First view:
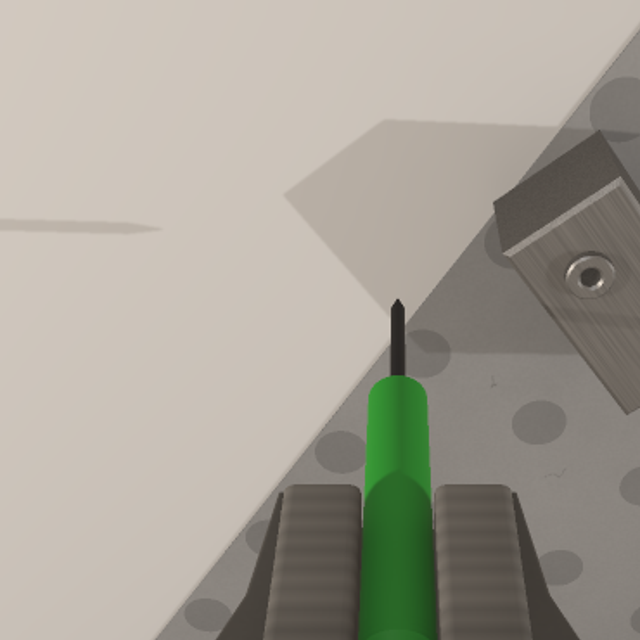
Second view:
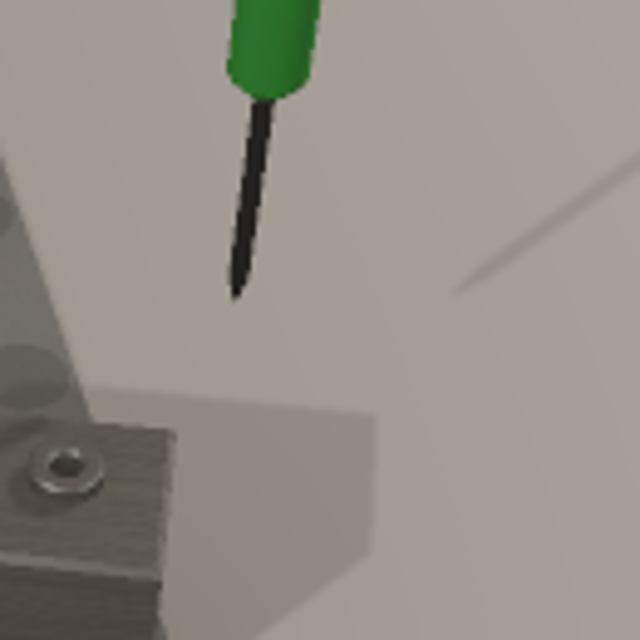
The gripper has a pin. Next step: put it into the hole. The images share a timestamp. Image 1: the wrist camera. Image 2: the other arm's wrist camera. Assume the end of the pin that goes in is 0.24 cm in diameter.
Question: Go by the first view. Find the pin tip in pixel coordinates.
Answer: (397, 299)

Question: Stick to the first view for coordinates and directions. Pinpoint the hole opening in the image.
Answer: (590, 279)

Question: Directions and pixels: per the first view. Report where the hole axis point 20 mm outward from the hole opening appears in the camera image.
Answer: (610, 338)

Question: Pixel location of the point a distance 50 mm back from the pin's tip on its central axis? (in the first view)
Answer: (397, 479)

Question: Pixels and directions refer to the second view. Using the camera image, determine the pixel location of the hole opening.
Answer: (66, 463)

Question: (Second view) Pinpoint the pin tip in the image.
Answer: (235, 301)

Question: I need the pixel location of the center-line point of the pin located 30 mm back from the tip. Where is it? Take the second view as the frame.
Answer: (266, 80)

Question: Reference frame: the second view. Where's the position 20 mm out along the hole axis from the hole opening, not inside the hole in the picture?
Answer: (79, 320)

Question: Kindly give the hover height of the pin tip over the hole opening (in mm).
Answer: 0 mm

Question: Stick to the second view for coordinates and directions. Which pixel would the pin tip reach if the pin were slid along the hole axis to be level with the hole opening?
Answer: (235, 302)

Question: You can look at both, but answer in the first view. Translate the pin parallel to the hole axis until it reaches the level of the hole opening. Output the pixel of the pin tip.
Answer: (397, 299)

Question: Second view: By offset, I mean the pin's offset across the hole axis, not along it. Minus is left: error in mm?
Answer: 17 mm

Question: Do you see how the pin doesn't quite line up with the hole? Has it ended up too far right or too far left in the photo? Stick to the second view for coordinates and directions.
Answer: It's ended up too far right.

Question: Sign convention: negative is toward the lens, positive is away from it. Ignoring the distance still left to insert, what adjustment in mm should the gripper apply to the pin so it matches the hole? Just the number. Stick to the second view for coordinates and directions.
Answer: -29

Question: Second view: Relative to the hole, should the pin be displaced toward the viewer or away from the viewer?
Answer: Toward the viewer
